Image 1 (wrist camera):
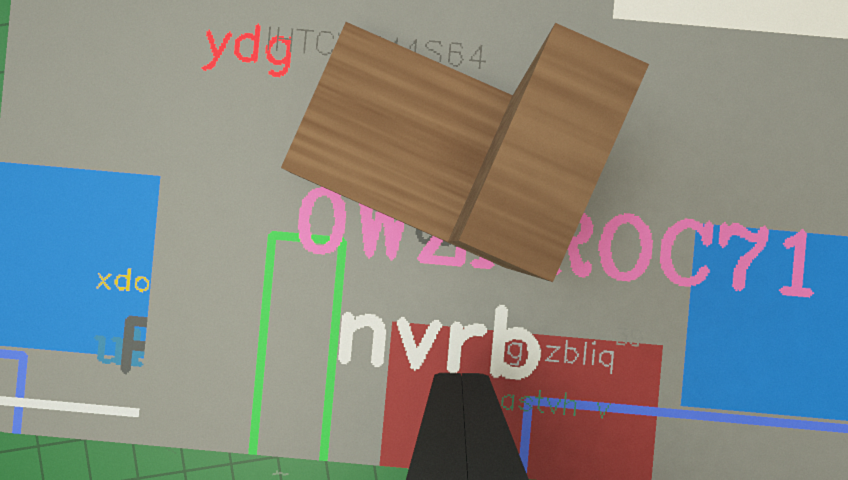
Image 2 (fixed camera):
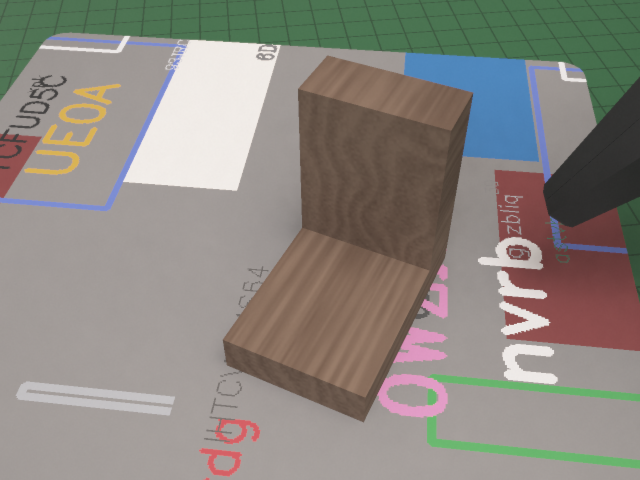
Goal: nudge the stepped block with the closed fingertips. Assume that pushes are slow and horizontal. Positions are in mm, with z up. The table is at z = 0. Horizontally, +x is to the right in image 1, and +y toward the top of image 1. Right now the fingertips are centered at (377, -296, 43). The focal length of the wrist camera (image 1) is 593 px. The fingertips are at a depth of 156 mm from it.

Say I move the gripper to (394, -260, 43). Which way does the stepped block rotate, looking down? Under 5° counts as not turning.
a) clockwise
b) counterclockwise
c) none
b

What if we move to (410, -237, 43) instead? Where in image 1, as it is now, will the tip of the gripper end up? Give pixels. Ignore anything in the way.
(587, 158)

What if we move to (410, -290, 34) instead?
(580, 355)

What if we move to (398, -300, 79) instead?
(575, 447)
